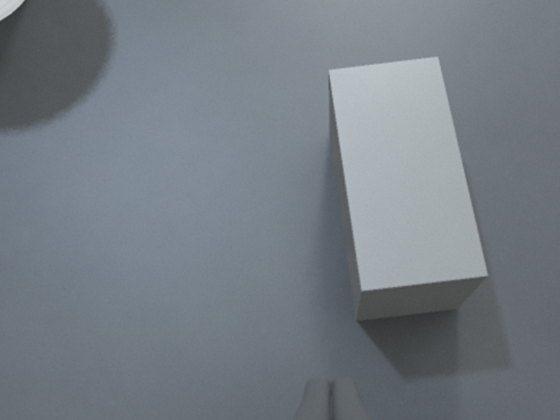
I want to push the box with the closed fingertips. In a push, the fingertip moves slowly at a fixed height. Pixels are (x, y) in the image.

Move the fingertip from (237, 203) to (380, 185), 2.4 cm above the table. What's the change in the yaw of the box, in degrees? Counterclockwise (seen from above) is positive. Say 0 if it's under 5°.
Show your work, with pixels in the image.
In the image, it goes mostly right.
The center of mass is at (395, 193). Projected to the push's height, it's at (397, 185).
The push's line passes through the center of mass.
Pushing right, through the center of mass, slides it with almost no turn.
Answer: 0
